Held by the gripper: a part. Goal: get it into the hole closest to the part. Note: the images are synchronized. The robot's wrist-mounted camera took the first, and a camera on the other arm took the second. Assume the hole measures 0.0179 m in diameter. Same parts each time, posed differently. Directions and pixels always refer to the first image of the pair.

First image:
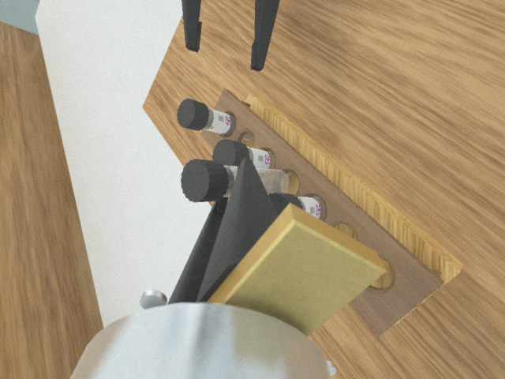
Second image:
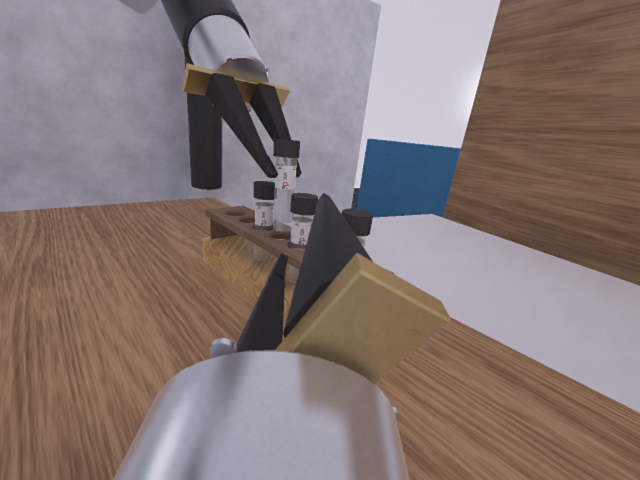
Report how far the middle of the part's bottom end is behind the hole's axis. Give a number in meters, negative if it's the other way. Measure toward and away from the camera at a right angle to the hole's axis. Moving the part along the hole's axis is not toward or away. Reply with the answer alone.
0.002

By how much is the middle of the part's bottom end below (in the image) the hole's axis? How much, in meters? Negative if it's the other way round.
-0.001

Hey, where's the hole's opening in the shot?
(285, 184)

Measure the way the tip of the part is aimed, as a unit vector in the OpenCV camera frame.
[0.62, -0.01, 0.79]

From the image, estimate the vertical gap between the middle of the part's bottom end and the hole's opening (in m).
0.006 m

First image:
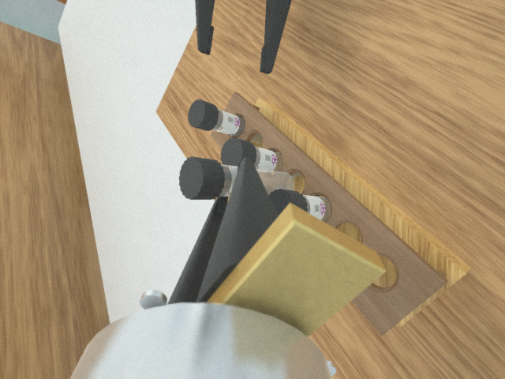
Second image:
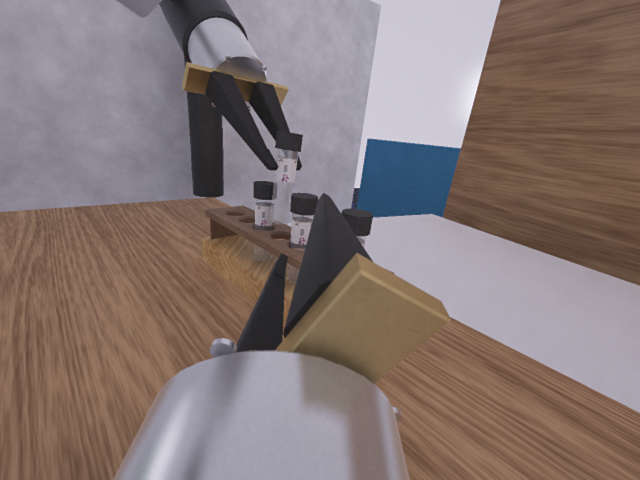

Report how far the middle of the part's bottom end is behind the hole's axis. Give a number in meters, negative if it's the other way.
-0.002

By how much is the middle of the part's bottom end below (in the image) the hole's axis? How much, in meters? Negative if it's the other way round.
0.001

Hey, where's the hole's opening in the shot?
(292, 184)

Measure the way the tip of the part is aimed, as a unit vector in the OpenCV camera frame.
[0.70, 0.04, 0.71]

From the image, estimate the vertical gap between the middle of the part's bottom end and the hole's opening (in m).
0.011 m

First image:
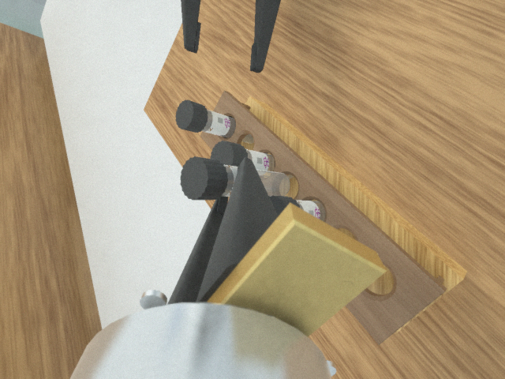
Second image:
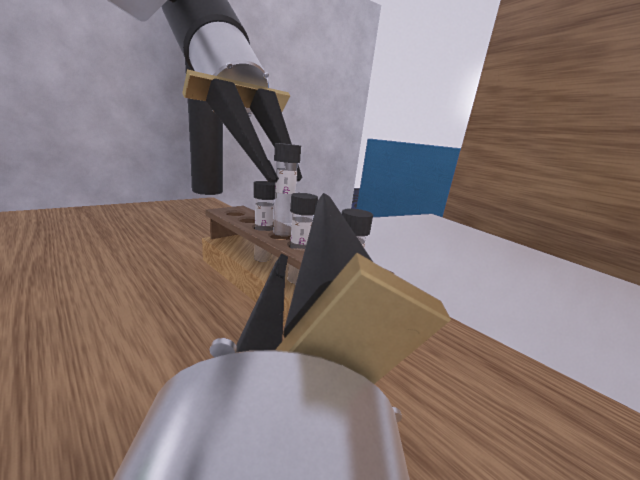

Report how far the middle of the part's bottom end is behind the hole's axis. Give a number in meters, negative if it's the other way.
0.002

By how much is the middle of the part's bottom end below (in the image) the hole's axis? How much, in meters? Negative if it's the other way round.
-0.001

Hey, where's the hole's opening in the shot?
(285, 187)

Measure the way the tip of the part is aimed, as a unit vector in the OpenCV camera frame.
[0.64, 0.03, 0.77]

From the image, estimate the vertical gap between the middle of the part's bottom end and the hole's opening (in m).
0.002 m

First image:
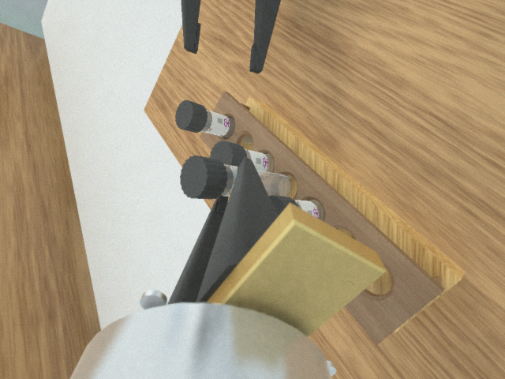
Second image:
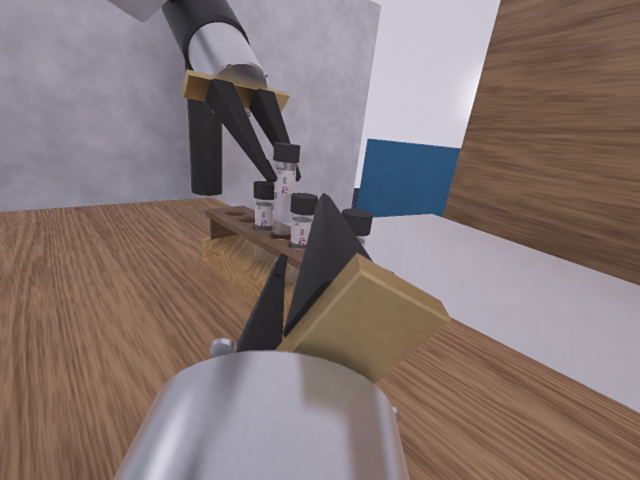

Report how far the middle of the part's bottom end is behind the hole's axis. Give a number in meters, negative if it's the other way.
0.001

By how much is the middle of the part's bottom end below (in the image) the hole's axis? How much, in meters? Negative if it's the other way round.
0.000

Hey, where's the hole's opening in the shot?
(284, 187)

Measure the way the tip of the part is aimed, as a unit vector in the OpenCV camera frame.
[0.64, 0.06, 0.76]

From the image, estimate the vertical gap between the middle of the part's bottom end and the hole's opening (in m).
0.003 m

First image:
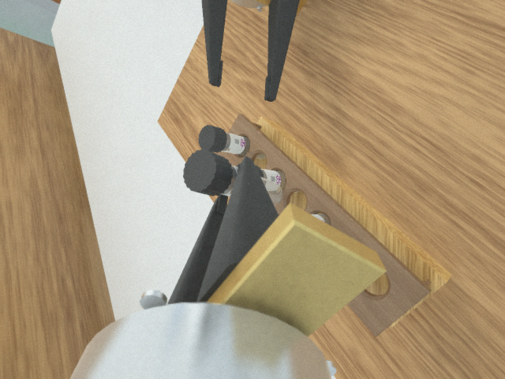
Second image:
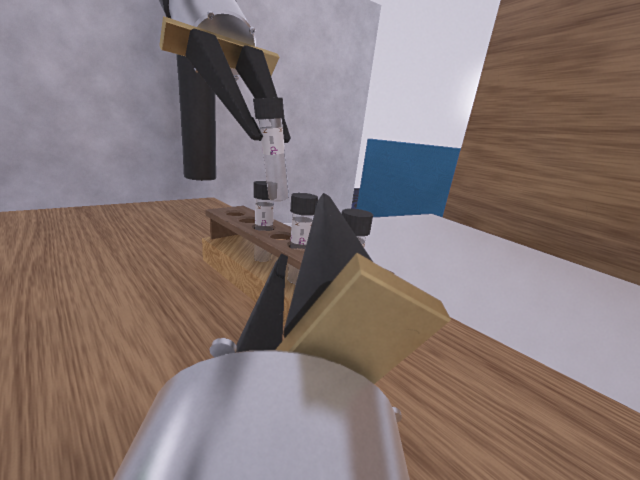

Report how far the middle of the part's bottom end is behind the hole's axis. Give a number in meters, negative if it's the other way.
-0.003

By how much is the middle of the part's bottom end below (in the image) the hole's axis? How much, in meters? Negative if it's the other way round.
-0.005

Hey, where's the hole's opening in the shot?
(295, 202)

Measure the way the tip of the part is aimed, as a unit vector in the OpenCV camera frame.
[0.52, 0.17, 0.83]

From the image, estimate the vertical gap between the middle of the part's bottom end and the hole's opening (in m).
0.033 m

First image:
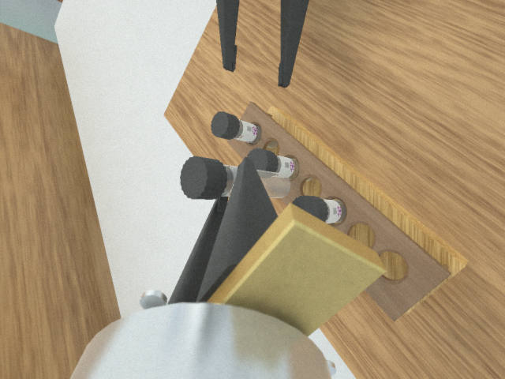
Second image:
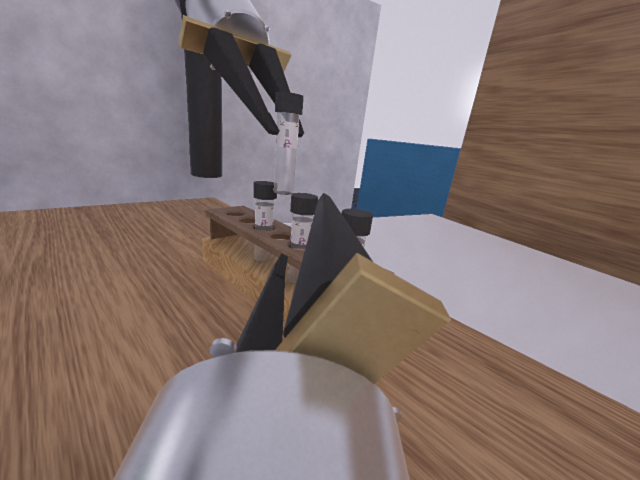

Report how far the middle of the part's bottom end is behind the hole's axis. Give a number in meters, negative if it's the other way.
0.000

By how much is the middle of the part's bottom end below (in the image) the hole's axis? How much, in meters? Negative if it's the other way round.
0.000

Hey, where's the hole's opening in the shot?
(308, 188)

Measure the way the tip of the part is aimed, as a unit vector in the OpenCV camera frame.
[0.64, 0.04, 0.76]

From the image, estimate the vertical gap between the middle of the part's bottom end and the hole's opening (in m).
0.037 m
